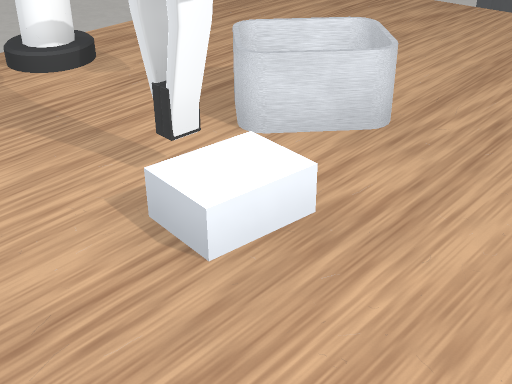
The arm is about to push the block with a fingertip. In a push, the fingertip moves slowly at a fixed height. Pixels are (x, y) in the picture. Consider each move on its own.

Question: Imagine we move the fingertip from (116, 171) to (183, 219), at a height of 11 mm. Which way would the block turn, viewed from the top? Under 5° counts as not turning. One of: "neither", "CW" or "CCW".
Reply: CCW

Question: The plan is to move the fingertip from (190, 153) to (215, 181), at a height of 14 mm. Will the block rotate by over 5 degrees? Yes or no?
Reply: No

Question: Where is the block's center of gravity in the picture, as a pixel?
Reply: (231, 190)

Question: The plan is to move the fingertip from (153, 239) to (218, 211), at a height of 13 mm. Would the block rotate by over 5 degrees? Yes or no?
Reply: Yes

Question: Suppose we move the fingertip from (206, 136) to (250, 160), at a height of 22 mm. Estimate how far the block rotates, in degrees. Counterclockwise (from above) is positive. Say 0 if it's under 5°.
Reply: -20

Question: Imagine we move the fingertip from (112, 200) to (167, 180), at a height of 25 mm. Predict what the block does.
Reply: It slides, and turns clockwise by about 10° (seen from above).

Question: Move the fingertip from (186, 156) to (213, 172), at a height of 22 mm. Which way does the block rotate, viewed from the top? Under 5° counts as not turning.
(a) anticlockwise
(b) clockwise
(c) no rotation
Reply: c

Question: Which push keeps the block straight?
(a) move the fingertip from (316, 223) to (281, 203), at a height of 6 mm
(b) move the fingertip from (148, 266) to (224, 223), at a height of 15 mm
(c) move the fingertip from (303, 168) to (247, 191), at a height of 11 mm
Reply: (c)

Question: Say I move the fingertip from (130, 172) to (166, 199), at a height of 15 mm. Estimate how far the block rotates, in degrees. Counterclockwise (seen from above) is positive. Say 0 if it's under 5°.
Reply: 21
